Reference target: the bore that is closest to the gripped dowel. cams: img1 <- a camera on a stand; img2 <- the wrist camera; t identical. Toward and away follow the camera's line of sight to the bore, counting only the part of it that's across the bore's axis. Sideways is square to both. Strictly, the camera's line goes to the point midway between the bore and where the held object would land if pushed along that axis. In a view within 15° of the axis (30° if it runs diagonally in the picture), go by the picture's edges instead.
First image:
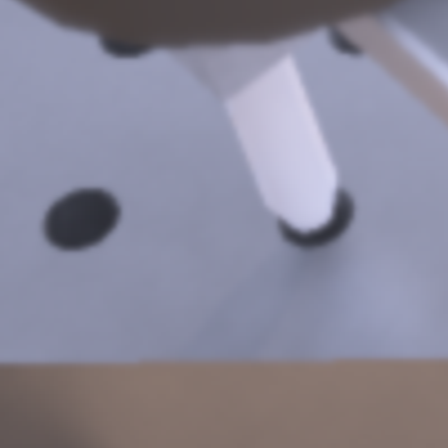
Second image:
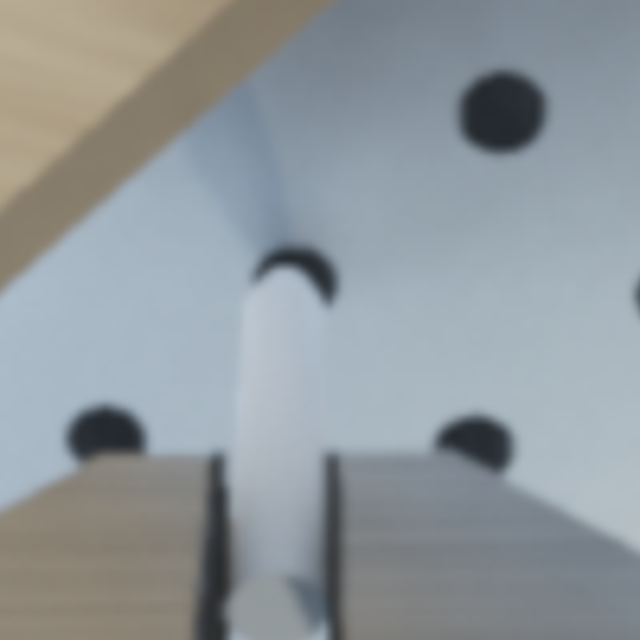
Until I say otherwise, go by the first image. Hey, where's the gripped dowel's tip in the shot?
(309, 212)
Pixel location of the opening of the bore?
(316, 216)
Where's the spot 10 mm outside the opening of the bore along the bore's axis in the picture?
(274, 120)
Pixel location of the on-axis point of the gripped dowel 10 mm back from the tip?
(271, 114)
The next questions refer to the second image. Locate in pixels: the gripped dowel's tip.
(284, 289)
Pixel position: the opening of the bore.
(295, 284)
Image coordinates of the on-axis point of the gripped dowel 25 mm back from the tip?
(277, 568)
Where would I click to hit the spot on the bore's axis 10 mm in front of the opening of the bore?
(294, 380)
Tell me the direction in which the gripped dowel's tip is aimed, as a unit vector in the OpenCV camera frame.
[0.02, -0.61, 0.80]
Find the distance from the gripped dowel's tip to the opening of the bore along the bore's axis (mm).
1 mm
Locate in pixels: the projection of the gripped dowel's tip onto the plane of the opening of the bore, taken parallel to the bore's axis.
(284, 276)
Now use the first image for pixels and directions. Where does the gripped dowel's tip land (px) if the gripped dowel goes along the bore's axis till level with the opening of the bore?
(315, 225)
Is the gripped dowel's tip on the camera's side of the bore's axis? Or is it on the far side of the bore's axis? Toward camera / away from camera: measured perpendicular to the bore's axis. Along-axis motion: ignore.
Camera's side
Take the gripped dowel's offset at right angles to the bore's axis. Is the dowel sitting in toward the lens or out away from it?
in
